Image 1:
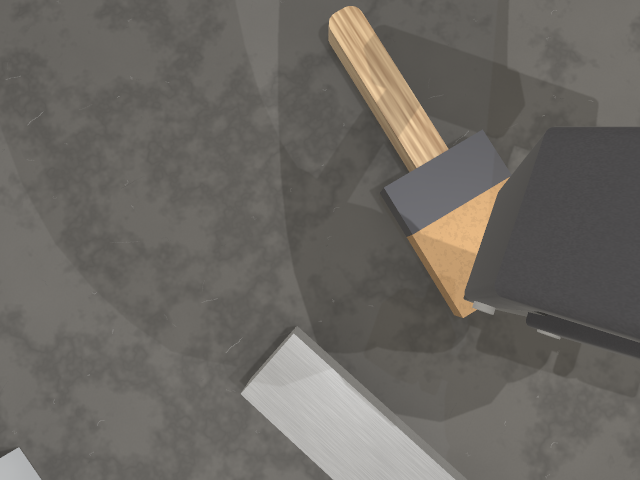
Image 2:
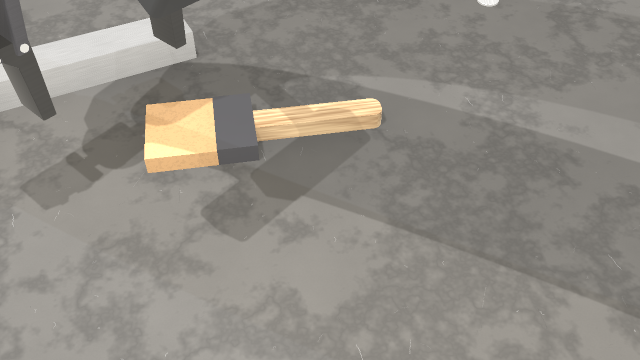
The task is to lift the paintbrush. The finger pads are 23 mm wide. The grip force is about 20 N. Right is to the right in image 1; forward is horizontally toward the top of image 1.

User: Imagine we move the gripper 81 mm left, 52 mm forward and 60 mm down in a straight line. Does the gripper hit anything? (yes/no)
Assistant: yes
